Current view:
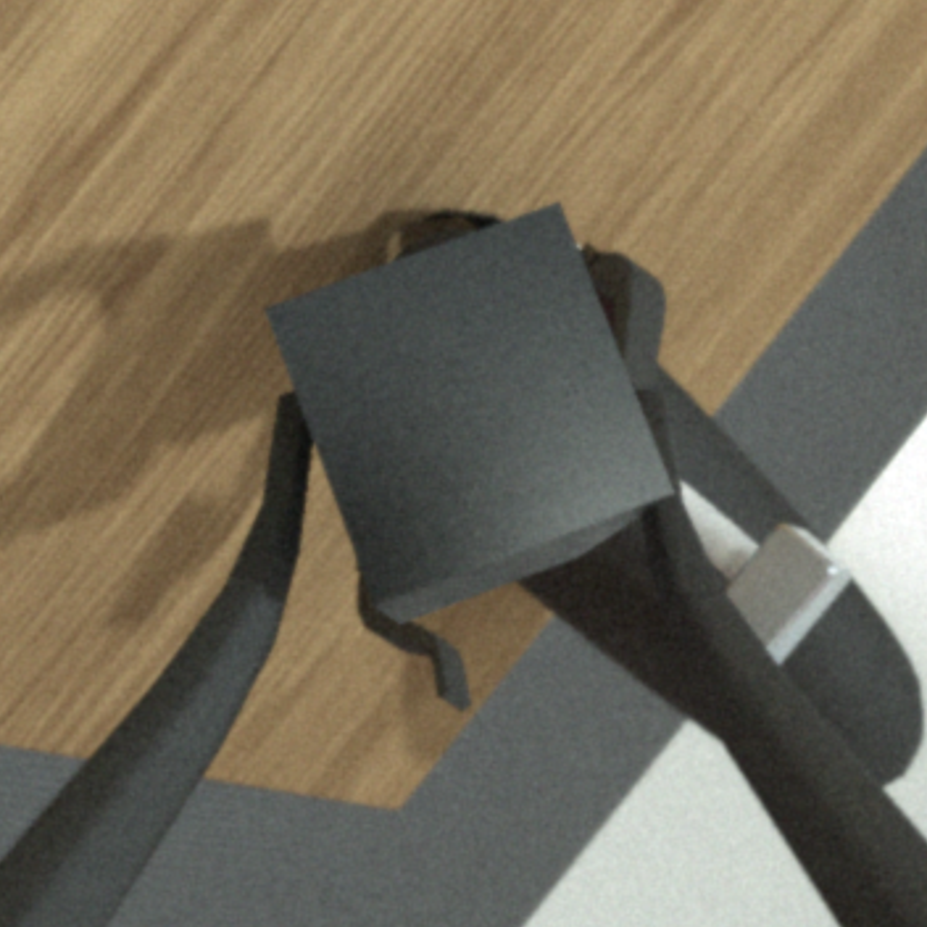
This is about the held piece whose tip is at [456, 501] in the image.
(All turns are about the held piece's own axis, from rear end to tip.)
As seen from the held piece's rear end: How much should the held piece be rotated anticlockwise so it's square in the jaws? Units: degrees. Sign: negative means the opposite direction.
-21

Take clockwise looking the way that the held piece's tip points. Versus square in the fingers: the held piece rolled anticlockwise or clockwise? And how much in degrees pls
anticlockwise, 21°

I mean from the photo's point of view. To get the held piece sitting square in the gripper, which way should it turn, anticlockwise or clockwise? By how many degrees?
clockwise, 21°
